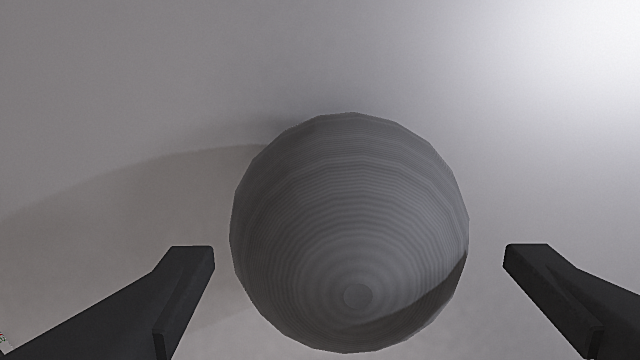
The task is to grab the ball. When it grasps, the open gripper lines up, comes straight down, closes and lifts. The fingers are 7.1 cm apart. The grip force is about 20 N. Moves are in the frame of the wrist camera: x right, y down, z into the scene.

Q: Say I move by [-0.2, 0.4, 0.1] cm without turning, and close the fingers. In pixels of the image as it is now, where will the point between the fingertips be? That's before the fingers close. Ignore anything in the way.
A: [350, 270]

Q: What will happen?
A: It slips out of the fingers as they lift.

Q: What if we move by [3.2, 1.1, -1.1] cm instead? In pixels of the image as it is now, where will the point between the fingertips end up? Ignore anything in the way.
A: [510, 315]

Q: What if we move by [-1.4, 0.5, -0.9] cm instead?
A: [302, 286]

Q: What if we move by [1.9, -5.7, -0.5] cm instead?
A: [442, 17]
